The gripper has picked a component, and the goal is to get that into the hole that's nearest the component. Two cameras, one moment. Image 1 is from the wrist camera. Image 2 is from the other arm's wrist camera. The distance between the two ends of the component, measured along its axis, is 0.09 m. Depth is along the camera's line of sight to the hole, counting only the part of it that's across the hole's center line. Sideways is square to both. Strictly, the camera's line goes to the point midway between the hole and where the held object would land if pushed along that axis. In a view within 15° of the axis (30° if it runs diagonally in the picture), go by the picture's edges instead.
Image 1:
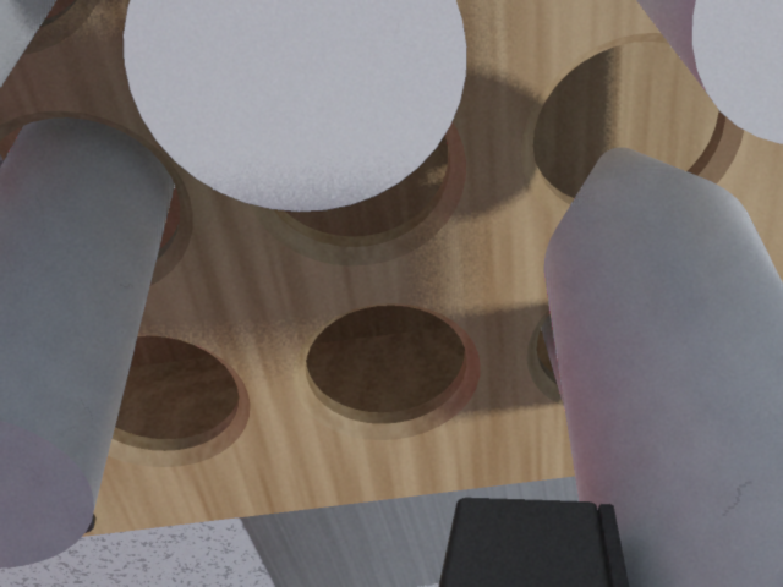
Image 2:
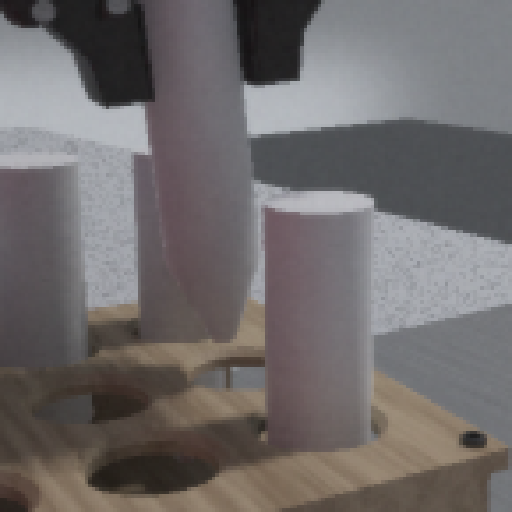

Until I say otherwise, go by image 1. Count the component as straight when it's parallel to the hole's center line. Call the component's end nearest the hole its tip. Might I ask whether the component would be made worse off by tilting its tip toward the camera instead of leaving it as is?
No

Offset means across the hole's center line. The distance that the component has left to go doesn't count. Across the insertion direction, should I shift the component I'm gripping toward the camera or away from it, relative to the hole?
I should shift it away from the camera.

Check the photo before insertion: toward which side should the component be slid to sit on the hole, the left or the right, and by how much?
The right, 3.2 mm

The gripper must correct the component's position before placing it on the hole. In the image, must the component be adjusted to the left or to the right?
To the right

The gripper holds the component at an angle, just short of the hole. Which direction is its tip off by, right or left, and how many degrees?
Right, 5 degrees
